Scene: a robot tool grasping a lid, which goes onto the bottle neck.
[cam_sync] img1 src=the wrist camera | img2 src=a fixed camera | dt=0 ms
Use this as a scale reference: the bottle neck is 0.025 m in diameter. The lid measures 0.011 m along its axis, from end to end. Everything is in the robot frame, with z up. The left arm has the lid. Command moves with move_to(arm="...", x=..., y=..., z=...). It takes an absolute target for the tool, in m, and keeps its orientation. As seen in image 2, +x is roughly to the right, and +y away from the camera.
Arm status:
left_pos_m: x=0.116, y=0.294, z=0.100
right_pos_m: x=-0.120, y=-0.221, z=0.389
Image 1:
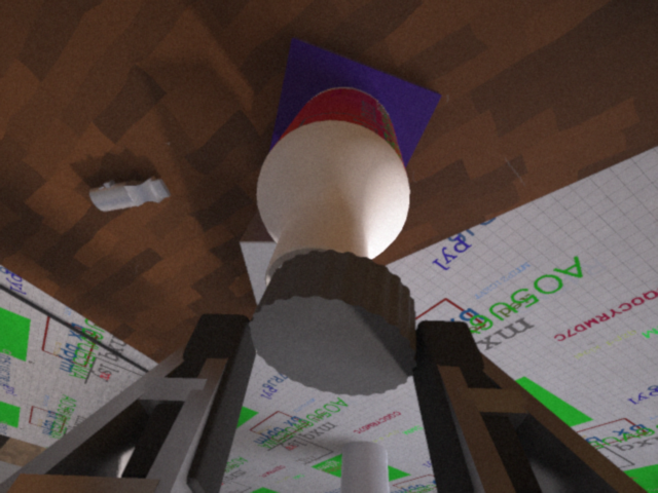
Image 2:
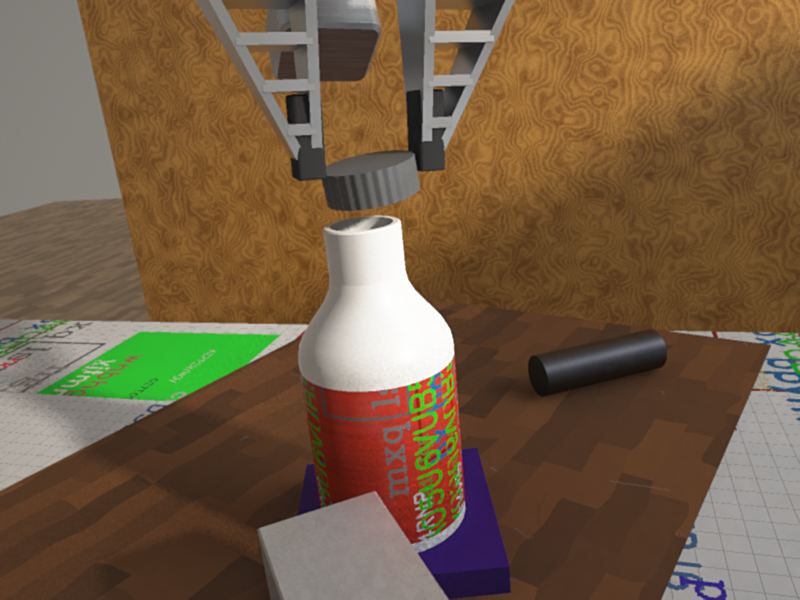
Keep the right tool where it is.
move_to(arm="right", x=-0.120, y=-0.221, z=0.389)
